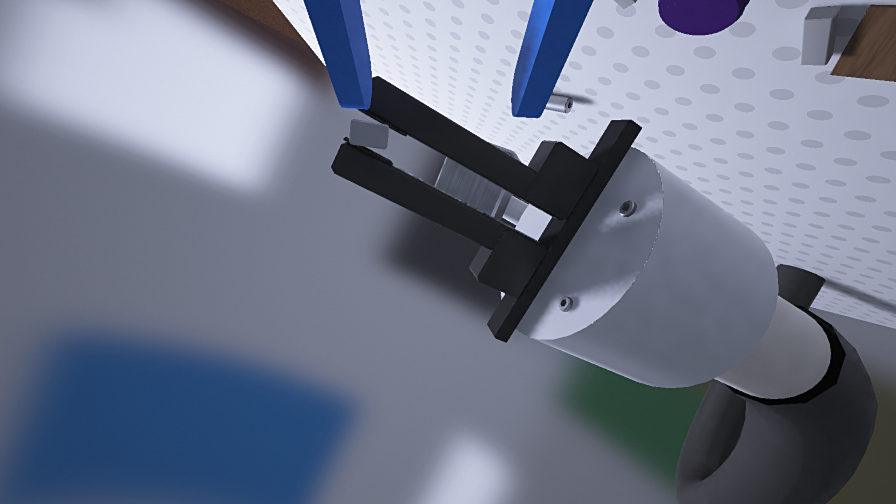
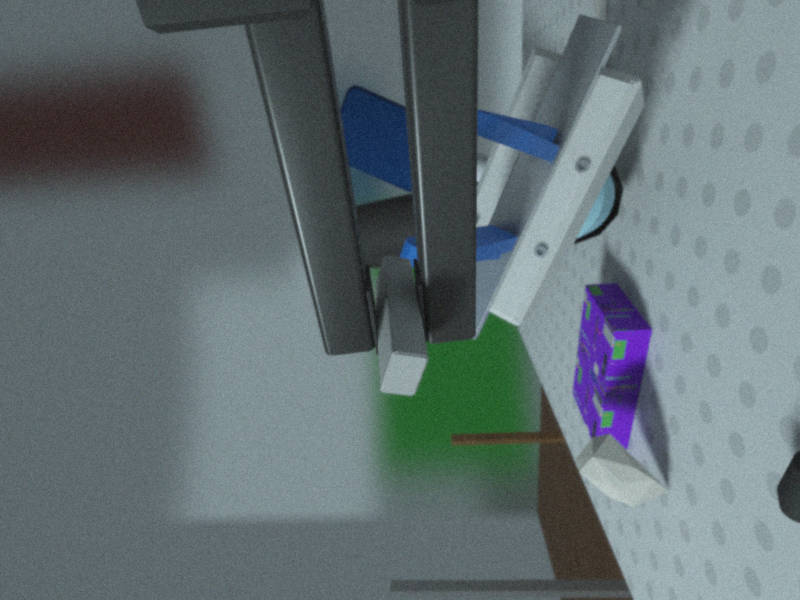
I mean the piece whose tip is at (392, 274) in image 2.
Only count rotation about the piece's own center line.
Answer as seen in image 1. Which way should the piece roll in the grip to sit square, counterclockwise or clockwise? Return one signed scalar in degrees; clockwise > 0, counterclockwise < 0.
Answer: 19
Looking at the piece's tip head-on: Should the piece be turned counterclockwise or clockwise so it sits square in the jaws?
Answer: clockwise
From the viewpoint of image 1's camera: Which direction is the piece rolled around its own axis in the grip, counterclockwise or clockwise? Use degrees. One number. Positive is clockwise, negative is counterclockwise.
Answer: -19
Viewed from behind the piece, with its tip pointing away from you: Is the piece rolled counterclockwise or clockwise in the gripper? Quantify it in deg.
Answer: clockwise, 19°
